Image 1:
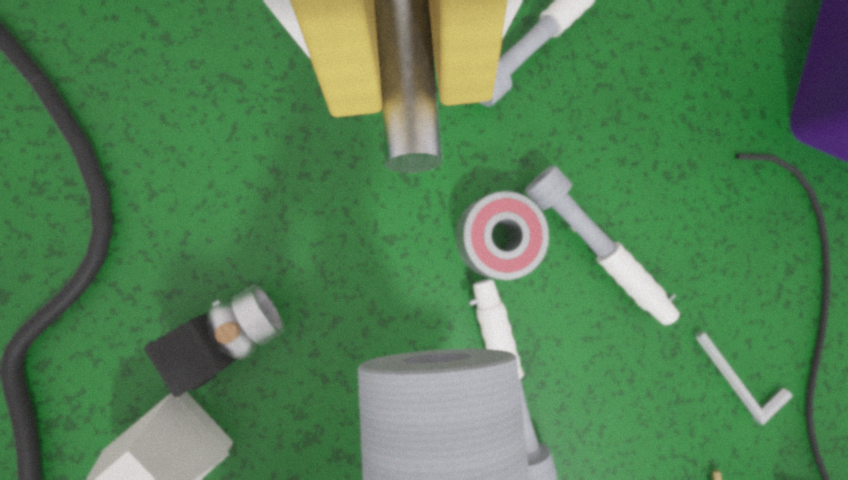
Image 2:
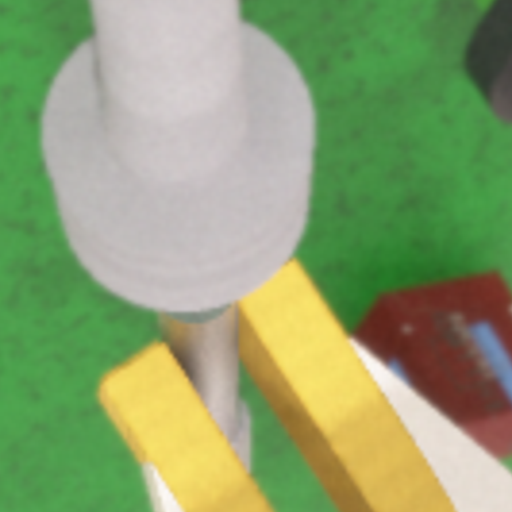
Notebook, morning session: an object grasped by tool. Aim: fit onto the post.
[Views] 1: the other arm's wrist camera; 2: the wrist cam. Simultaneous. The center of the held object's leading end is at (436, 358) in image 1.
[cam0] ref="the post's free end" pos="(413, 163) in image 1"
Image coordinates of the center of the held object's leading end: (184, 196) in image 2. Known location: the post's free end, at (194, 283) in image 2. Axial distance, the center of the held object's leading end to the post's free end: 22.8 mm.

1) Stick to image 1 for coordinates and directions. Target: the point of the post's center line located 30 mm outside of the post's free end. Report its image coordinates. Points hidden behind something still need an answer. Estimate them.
(433, 424)

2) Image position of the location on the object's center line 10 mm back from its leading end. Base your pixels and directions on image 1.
(444, 455)

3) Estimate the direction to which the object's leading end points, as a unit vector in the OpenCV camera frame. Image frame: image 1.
[-0.07, -0.98, 0.16]

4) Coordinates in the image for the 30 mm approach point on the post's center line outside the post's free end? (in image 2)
(179, 127)

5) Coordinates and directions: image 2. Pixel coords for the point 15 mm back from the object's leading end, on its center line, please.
(174, 98)

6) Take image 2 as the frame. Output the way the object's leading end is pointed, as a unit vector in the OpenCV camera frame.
[0.05, 0.41, 0.91]

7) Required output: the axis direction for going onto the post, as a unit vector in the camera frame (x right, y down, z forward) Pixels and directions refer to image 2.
[0.05, 0.40, 0.91]

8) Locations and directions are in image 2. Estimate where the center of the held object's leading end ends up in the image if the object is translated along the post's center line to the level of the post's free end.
(194, 304)

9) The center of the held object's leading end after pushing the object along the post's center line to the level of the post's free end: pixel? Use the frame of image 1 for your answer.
(421, 158)

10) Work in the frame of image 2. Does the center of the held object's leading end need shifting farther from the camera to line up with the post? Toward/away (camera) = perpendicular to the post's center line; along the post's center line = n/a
Yes

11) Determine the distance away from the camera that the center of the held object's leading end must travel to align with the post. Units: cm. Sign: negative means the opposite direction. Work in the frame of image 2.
+0.2

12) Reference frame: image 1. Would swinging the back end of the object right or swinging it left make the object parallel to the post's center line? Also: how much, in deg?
0°

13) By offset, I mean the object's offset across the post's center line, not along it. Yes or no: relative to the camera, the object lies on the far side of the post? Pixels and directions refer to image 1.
No
